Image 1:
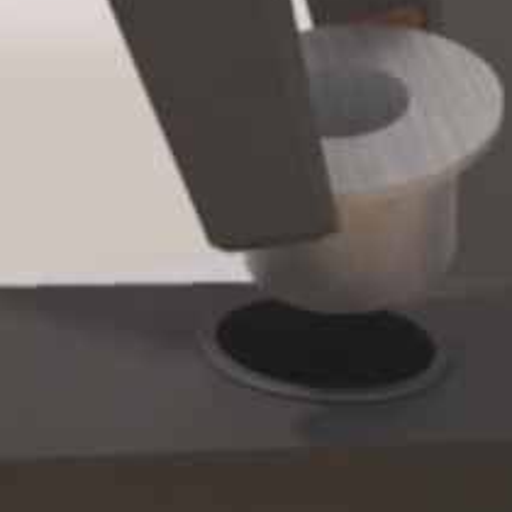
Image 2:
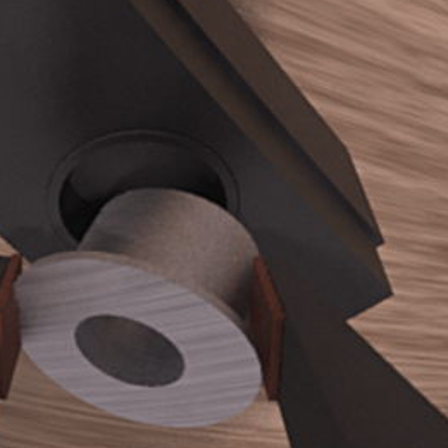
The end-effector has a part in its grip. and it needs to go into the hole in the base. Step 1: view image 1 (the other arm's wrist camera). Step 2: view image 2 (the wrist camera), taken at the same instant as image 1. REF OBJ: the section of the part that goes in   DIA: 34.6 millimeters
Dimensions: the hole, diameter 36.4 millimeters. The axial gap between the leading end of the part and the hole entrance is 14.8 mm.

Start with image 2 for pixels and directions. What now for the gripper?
Tilt the part's back end 20° to the right, pivoting on its leading end. Shift the part 6 mm to the left. Then slide it straight in.
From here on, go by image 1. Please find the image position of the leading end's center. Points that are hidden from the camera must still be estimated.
[347, 243]
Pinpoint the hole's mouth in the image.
[324, 338]
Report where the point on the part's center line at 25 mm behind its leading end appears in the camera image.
[341, 113]
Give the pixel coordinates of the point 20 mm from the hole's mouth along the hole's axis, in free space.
[335, 224]
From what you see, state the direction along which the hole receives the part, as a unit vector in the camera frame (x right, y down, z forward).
[-0.04, 0.91, 0.41]
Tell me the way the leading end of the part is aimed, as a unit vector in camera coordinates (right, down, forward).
[0.11, 0.74, 0.67]
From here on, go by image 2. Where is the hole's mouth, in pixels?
[142, 208]
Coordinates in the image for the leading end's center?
[175, 254]
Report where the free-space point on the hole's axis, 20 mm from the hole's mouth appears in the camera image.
[143, 272]
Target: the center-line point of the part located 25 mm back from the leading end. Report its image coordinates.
[132, 343]
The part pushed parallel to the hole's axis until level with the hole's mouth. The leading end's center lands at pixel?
[172, 207]
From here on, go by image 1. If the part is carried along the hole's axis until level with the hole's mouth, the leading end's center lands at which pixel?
[338, 325]
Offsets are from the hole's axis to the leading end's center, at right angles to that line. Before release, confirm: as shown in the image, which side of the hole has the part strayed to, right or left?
Right
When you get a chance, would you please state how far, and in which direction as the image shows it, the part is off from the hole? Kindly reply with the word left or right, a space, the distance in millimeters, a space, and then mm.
right 2 mm
